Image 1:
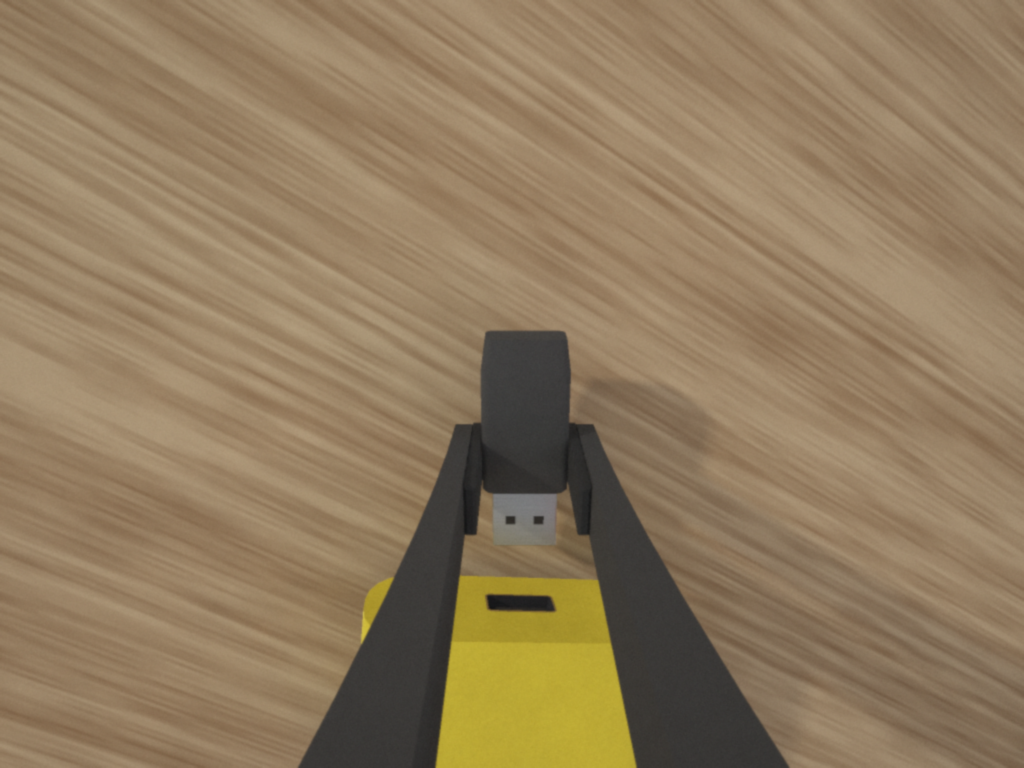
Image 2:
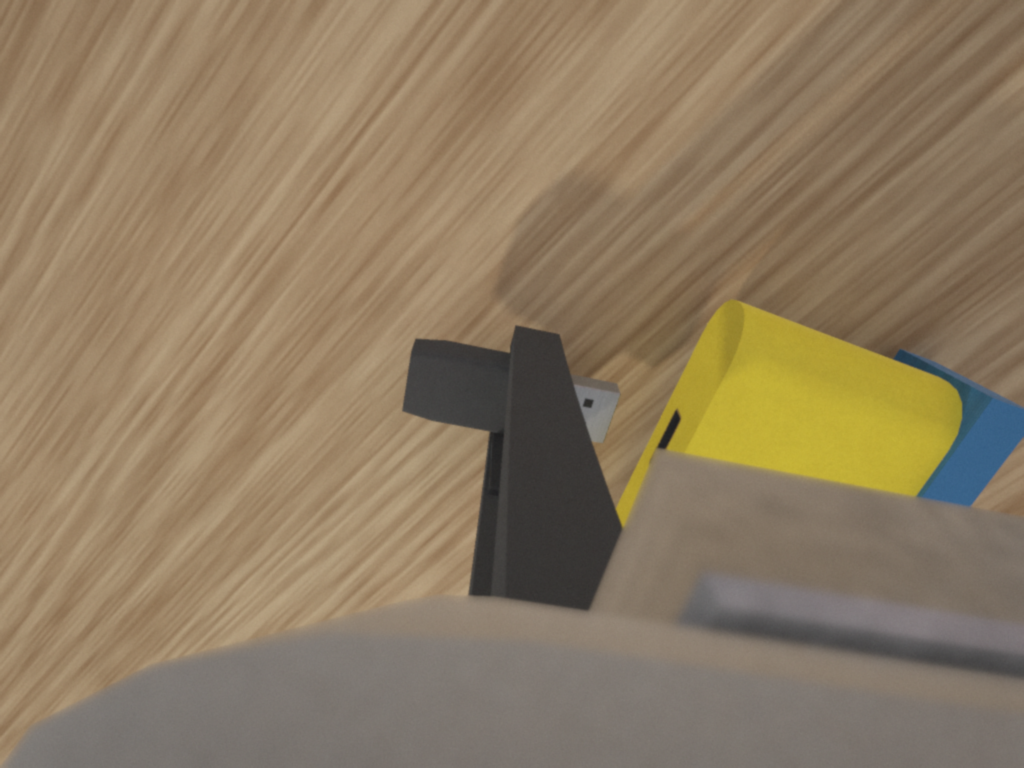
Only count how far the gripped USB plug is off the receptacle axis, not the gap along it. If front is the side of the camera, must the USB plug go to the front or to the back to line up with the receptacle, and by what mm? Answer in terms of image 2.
To the front, 4 mm.
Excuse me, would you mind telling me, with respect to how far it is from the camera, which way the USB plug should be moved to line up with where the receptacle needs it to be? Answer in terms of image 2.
Nearer the camera
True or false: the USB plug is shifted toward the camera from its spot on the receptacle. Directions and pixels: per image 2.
False
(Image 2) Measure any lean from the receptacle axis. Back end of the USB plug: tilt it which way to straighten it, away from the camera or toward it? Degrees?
Away from the camera, 4.3°
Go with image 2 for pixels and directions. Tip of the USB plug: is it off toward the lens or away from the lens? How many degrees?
Away from the lens, 4.3°
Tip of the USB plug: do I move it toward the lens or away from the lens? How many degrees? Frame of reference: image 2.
Toward the lens, 4.3°
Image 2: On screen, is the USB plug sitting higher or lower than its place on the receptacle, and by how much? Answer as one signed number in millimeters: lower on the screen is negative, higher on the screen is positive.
+2 mm
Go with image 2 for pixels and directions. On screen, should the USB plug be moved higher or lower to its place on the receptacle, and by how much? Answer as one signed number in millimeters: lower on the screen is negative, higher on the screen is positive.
-2 mm
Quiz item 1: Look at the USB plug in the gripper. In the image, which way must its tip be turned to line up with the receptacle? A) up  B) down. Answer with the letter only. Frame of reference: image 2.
B
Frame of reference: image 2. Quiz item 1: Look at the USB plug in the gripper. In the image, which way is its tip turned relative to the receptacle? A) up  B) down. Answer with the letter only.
A
